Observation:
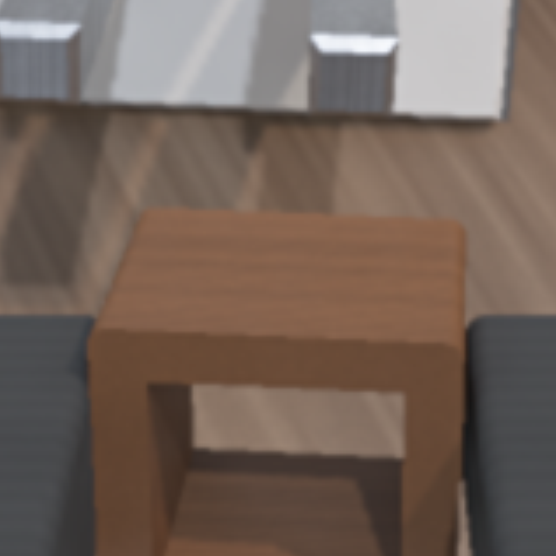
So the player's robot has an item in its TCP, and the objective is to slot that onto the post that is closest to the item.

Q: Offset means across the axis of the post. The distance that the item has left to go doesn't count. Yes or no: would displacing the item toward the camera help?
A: Yes
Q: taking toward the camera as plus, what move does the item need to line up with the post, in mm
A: +3.4 mm
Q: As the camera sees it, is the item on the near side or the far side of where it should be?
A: the far side
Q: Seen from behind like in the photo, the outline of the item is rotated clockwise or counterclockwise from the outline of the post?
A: counterclockwise
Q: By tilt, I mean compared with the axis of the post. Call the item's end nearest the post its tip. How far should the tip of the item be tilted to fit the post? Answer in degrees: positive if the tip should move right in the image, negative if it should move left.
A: -5°
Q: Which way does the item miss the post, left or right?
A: left
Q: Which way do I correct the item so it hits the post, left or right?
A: right
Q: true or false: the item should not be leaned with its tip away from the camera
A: true
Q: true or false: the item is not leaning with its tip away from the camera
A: false
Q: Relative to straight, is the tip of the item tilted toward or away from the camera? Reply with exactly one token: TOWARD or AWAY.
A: AWAY
